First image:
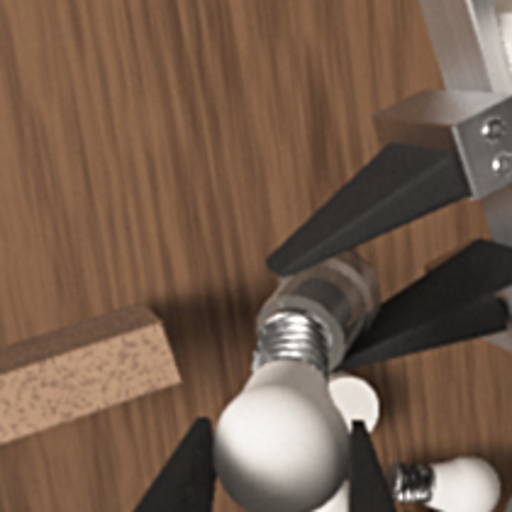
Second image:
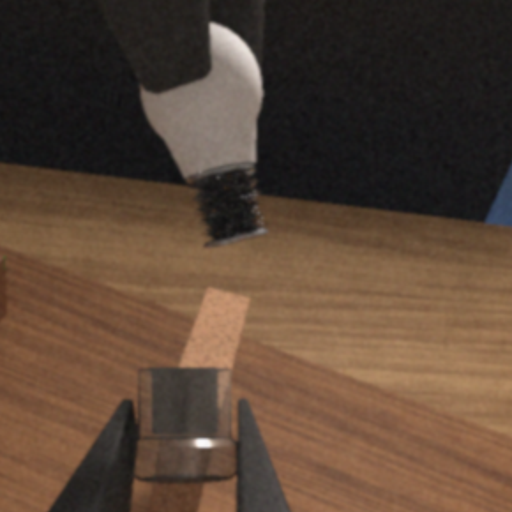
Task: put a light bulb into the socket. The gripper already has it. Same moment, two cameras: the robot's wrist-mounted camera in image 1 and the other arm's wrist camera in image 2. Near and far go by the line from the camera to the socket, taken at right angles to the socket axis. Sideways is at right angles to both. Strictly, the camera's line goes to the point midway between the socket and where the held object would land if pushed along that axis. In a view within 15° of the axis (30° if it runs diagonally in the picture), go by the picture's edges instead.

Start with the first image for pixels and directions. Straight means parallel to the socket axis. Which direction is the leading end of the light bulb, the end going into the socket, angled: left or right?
left

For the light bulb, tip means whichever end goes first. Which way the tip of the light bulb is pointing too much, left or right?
It points too much to the left.

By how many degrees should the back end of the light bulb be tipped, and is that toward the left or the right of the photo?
18°, toward the left.

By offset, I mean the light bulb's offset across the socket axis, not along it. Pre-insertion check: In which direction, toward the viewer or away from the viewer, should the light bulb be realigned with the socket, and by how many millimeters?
Away from the viewer, 18 mm

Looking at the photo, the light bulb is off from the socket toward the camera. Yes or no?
Yes
